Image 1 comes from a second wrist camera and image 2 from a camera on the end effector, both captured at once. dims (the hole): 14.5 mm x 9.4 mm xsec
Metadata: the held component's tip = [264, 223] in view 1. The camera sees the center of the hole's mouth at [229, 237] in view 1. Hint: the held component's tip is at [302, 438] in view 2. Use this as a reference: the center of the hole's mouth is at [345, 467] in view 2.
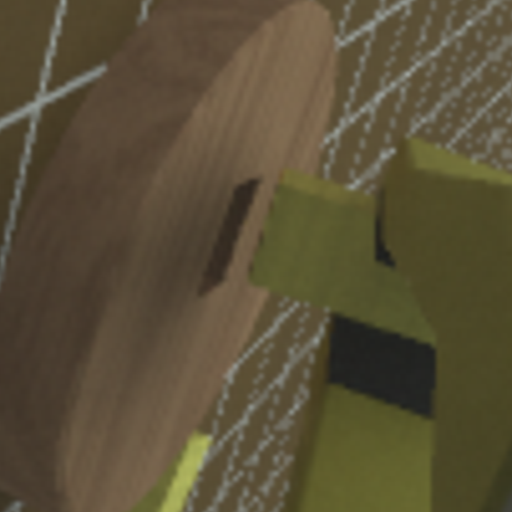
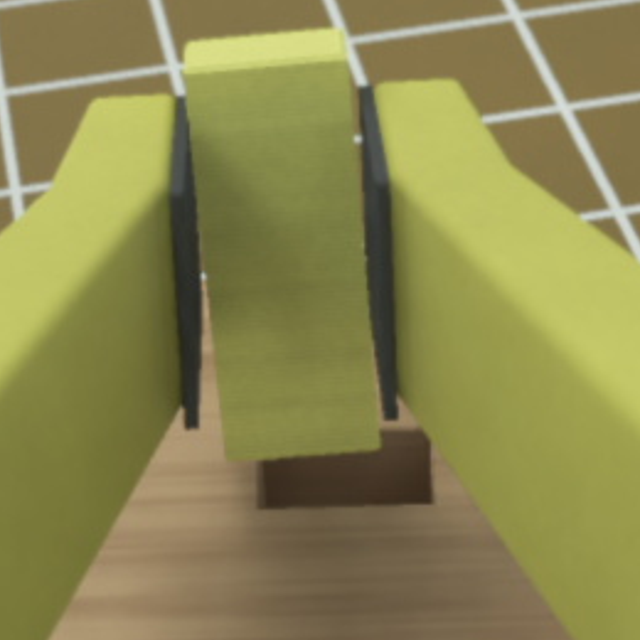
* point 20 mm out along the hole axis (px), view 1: [378, 306]
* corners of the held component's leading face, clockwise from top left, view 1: [282, 170], [252, 260], [246, 278], [277, 185]
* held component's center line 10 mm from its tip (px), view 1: [344, 250]
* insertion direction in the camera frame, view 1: [-0.89, -0.41, 0.19]
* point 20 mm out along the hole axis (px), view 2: [334, 278]
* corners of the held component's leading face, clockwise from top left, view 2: [231, 425], [371, 414], [375, 450], [230, 462]
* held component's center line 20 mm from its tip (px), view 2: [280, 215]
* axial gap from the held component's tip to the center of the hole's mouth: 4 mm
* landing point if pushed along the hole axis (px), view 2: [304, 470]
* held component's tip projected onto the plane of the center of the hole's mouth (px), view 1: [238, 211]

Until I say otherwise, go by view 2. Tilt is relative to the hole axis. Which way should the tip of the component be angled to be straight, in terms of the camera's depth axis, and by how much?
Away from the camera, 14.6°

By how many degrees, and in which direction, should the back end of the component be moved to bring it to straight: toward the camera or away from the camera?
14.6°, toward the camera

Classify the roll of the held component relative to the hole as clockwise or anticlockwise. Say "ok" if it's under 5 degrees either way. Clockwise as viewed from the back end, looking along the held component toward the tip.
ok

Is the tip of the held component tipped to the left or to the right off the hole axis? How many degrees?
right, 1.4 degrees

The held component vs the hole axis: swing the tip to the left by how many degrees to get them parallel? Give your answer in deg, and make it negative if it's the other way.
1.4

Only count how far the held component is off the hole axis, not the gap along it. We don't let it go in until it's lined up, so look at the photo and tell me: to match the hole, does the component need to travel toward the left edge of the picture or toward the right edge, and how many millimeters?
Toward the right edge, 3 mm

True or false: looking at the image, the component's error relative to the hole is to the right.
False

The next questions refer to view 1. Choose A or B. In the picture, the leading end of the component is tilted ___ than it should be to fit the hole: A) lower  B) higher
A

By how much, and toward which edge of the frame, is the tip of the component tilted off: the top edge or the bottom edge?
6.0° toward the bottom edge
